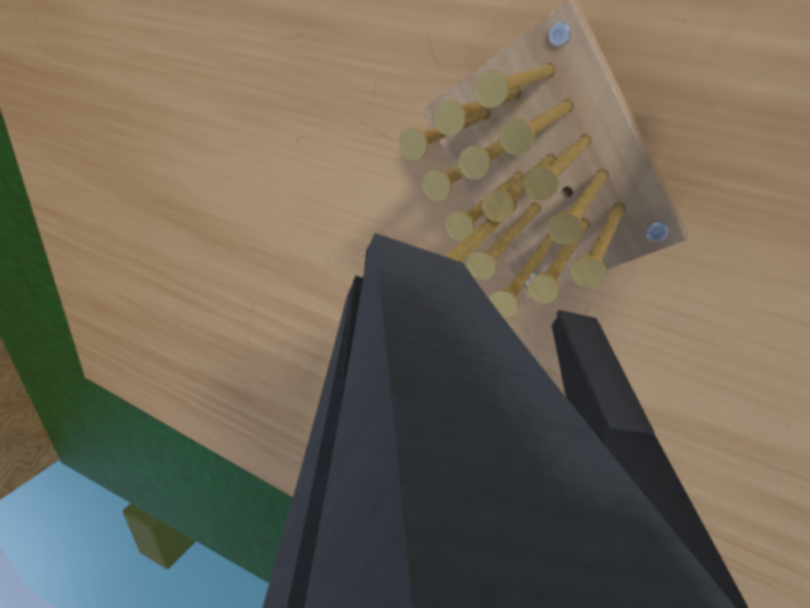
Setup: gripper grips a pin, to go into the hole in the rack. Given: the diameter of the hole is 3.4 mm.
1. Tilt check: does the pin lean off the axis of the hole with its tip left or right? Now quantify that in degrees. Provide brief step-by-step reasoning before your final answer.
Tip at [516, 200]
30 mm back along its center line: [473, 241]
If it were straight, that would be at [473, 241]
The difference has a component of 0.0 px left
At about 4.61 px/mm, that's 0.0 / 4.61 = 0.0 mm
Its tail end leans asin(0.0 / 30) = 0° that way
=> 0°
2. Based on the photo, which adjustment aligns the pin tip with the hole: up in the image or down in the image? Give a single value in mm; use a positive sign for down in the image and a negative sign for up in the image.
2.5
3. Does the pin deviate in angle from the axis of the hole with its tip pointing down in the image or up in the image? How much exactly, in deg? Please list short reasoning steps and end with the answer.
Tip at [516, 200]
30 mm back along its center line: [473, 241]
If it were straight, that would be at [473, 241]
The difference has a component of 0.0 px up in the image
At about 4.51 px/mm, that's 0.0 / 4.51 = 0.0 mm
Its tail end leans asin(0.0 / 30) = 0° that way
=> 0°
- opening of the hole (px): [567, 192]
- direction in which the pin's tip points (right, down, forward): [0.47, -0.44, 0.77]
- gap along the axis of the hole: 22.1 mm
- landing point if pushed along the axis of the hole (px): [538, 179]
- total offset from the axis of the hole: 8.7 mm
